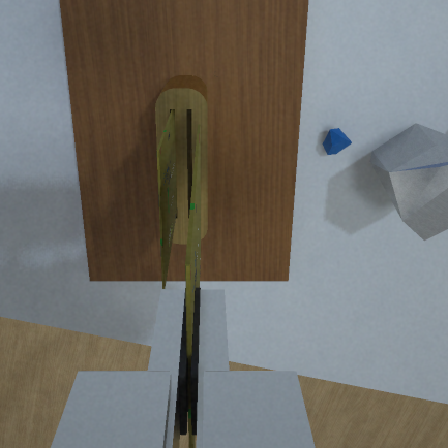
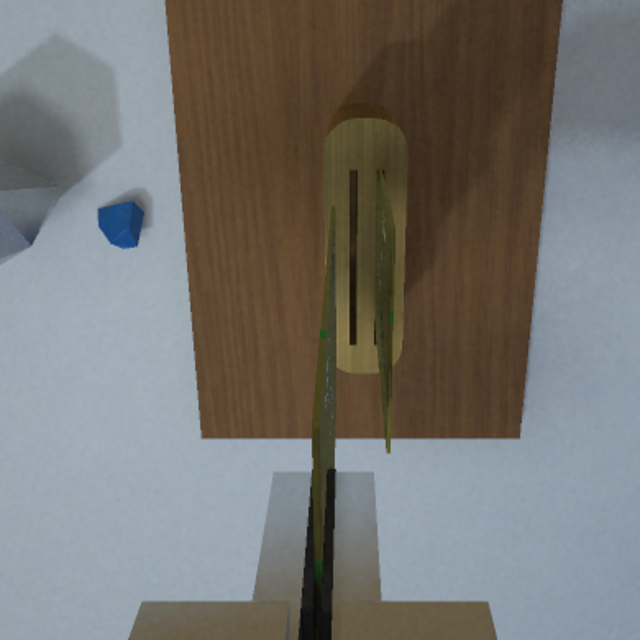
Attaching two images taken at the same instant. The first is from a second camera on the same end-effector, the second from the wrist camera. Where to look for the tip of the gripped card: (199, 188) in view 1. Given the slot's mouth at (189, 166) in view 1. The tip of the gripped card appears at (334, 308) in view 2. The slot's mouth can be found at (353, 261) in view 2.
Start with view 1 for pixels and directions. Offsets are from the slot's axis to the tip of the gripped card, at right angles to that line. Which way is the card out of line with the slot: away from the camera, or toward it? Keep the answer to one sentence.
It is out of line toward the camera.

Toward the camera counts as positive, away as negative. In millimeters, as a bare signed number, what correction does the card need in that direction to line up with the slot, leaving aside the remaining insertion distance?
-2

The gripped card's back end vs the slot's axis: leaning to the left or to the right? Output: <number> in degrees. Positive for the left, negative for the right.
0
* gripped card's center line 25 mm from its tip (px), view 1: (197, 220)
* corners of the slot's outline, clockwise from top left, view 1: (186, 109), (191, 109), (193, 218), (188, 218)
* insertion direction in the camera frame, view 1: [0.00, -0.30, 0.95]
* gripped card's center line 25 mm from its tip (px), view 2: (331, 358)
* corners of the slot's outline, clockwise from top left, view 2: (349, 169), (357, 169), (356, 345), (349, 345)
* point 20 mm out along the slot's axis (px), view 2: (353, 289)
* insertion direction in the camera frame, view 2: [0.00, -0.30, 0.95]
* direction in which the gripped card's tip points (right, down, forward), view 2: [0.00, -0.30, 0.95]
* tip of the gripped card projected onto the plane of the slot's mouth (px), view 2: (336, 267)
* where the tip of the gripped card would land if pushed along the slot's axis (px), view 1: (200, 162)

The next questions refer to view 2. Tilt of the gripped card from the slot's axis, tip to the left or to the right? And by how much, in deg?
0°
